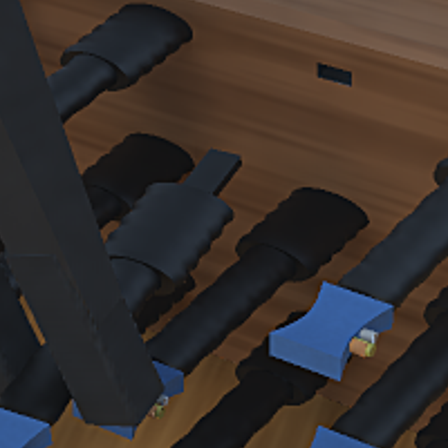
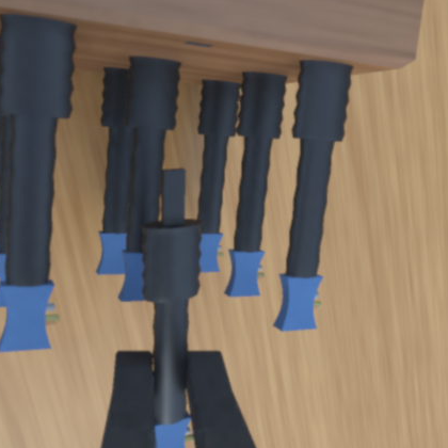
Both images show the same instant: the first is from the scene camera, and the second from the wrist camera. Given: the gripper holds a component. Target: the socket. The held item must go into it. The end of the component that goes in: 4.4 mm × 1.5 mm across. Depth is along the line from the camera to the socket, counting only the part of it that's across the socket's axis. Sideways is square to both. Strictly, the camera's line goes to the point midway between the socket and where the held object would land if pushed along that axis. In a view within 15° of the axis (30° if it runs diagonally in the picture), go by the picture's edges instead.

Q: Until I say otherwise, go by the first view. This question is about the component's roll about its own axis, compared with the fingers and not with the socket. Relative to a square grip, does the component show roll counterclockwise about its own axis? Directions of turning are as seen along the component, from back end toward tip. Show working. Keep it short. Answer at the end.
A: Across its tip, its midline runs from (211, 152) to (242, 159)
Square in the fingers, that would run from (212, 157) to (241, 155)
So it's rolled about 19° clockwise
Final answer: No

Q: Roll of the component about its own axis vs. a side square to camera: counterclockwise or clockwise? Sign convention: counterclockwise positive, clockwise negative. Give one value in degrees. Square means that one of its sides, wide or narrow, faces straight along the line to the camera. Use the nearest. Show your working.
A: Across its tip, its midline runs from (211, 152) to (242, 159)
Square to the camera, that would run from (212, 146) to (240, 166)
So it's rolled about 32° counterclockwise
Final answer: +32

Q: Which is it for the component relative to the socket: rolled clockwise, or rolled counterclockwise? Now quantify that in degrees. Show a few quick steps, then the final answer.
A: Across its tip, its midline runs from (211, 152) to (242, 159)
Matched to the socket, that would run from (211, 152) to (242, 159)
So it's rolled about 0°
Final answer: 0 deg

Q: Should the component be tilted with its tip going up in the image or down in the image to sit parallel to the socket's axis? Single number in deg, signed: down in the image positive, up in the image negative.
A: +8

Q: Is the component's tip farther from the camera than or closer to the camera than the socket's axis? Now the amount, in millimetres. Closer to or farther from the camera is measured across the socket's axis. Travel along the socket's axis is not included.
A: Farther, 2.5 mm

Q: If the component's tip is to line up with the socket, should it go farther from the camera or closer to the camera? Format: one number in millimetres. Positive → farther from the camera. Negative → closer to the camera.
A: -2.5
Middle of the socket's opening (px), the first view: (334, 74)
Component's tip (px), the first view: (226, 156)
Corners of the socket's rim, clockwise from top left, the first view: (317, 63), (350, 72), (350, 85), (317, 76)
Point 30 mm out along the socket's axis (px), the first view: (212, 178)
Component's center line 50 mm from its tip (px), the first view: (37, 396)
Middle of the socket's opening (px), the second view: (198, 44)
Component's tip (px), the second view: (173, 169)
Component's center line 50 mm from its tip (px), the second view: (169, 397)
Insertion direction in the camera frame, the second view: [0.07, -0.99, -0.13]
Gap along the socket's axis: 23.1 mm
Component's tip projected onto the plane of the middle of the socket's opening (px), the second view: (184, 43)
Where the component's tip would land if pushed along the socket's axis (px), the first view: (318, 77)

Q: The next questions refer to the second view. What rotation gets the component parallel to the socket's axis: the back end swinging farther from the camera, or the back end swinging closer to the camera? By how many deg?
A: Closer, 7 deg

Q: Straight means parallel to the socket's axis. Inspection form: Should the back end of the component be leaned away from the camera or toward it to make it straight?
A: The back end should be leaned 7° toward the camera.

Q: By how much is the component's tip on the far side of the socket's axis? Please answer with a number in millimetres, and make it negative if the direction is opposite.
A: +0.2
